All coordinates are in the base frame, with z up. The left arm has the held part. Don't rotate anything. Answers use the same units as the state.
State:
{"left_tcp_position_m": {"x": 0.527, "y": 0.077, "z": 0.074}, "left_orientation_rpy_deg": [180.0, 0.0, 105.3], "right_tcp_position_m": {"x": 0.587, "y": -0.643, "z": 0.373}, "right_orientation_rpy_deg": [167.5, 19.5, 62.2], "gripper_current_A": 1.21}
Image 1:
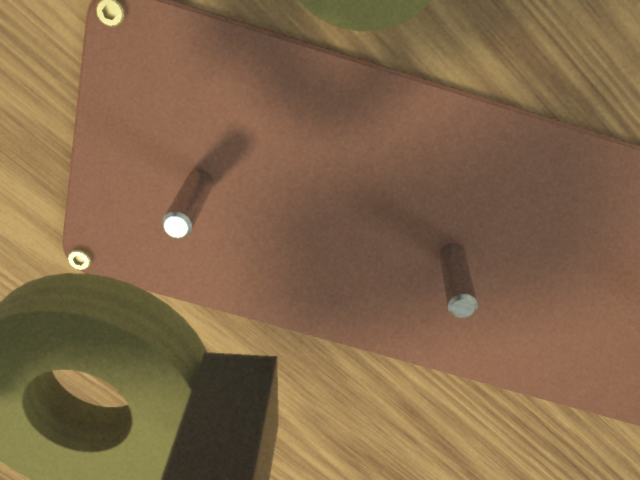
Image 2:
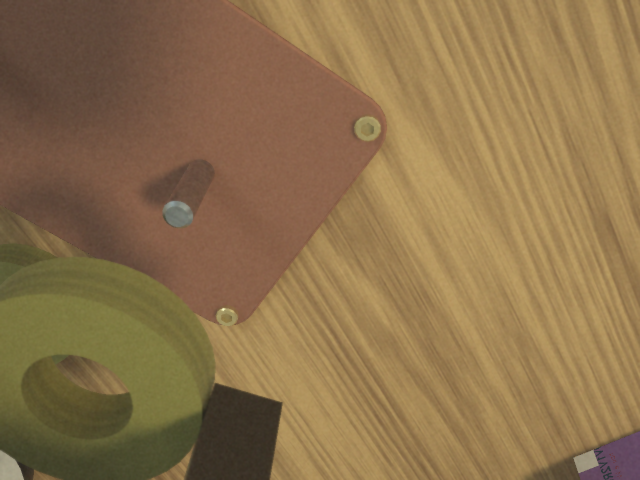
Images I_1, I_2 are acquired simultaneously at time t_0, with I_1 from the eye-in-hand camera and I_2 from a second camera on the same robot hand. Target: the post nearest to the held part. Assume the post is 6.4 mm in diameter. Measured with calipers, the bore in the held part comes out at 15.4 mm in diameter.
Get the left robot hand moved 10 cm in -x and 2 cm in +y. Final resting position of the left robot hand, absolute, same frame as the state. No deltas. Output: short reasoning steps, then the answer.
Now at {"x": 0.527, "y": 0.077, "z": 0.074}
Move by {"x": -0.100, "y": 0.020, "z": 0.000}
x: 0.527 - 0.100 = 0.427
y: 0.077 + 0.020 = 0.097
z: 0.074 + 0.000 = 0.074
Final answer: {"x": 0.427, "y": 0.097, "z": 0.074}
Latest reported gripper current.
1.21 A
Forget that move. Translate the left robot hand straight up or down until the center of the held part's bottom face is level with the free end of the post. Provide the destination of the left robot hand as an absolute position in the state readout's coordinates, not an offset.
{"x": 0.527, "y": 0.077, "z": 0.030}
